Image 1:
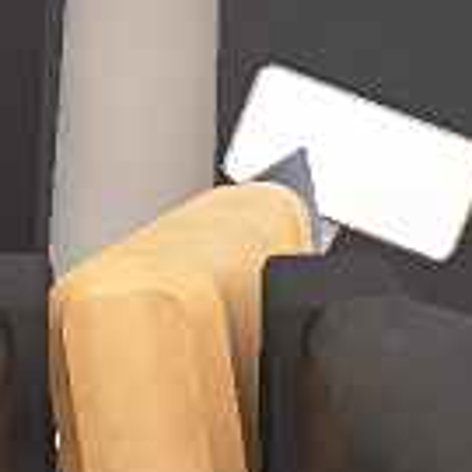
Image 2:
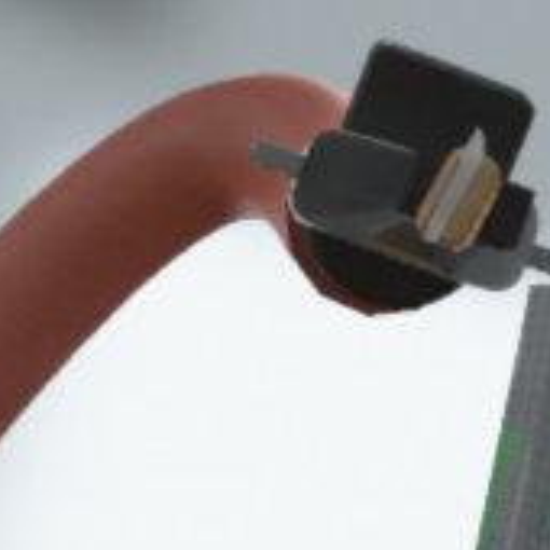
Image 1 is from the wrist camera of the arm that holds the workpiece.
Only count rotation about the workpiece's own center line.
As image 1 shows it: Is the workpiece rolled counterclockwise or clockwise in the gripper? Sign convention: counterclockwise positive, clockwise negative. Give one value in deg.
8
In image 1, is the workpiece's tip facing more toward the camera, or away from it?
away
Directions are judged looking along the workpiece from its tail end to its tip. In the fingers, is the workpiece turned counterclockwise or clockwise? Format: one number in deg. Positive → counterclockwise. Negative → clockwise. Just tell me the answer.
8
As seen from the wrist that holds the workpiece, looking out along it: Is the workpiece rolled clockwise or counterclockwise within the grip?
counterclockwise
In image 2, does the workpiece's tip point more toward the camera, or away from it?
toward
